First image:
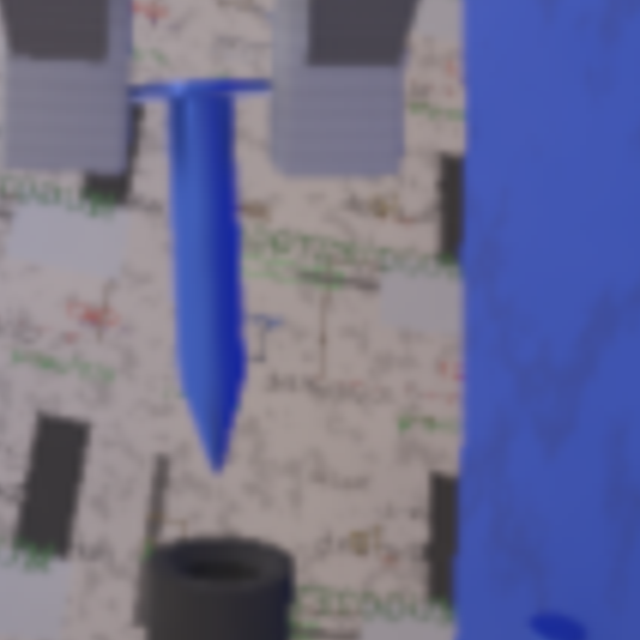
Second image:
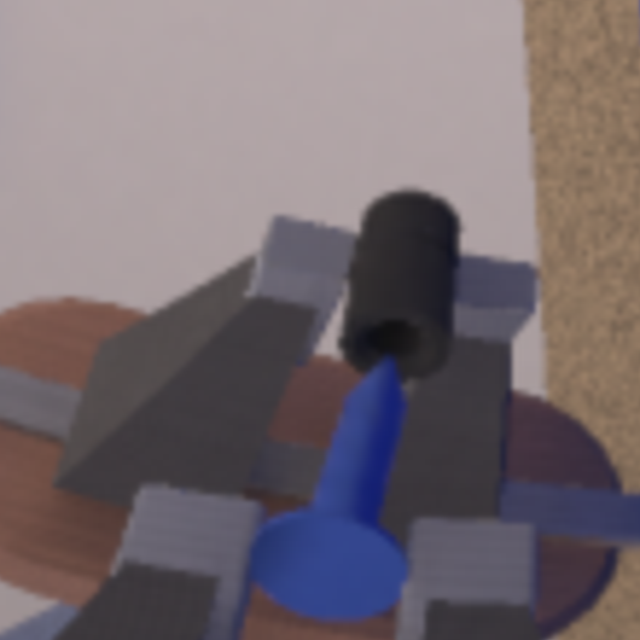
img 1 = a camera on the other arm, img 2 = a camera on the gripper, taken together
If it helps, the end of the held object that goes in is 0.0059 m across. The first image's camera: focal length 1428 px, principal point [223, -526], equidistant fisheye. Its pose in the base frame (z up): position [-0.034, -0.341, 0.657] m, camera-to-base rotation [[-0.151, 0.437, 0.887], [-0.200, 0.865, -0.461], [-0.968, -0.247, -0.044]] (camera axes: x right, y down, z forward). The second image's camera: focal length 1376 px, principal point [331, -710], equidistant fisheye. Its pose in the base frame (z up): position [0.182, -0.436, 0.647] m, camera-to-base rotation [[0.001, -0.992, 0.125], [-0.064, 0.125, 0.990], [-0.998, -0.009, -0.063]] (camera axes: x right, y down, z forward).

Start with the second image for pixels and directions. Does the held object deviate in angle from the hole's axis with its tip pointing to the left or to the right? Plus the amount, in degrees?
Right, 4°

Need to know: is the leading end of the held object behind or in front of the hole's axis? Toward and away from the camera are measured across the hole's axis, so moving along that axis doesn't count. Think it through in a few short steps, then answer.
The second image: tip at [389, 359], hole at [394, 346]
The first image: tip at [217, 473], hole at [221, 560]
Let g be the gap along the axis, d the offset away from the second image's camera, and s the offset to the right in the second image
s ≈ -0.3 mm
In the second image it looks 1.4 mm out along the axis: 0.7 g + 0.72 d = 1.4
In the first image it looks 7.8 mm out along the axis: 0.91 g - 0.41 d + 0.03 s = 7.8
Solving: g = 6.6 mm, d = -4.4 mm
Final answer: In front

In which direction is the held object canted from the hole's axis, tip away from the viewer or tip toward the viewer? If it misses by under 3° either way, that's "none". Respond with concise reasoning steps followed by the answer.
If it were straight, the held object would be seen about 45° from end-on
It's seen about 35° from end-on
Its rear end leans 45 - 35 = 10° toward the viewer, so its tip points away from the viewer
Final answer: Away
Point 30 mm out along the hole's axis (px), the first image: [232, 226]
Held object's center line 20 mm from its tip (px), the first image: [206, 250]
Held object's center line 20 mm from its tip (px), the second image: [357, 471]
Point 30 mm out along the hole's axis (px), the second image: [362, 549]
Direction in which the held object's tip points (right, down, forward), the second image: [0.18, 0.17, 0.97]
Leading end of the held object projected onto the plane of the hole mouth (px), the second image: [395, 319]
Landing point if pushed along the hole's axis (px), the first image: [215, 541]

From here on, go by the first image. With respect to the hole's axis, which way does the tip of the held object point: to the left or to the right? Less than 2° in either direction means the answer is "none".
Right

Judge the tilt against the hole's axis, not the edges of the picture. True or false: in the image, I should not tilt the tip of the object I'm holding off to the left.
False
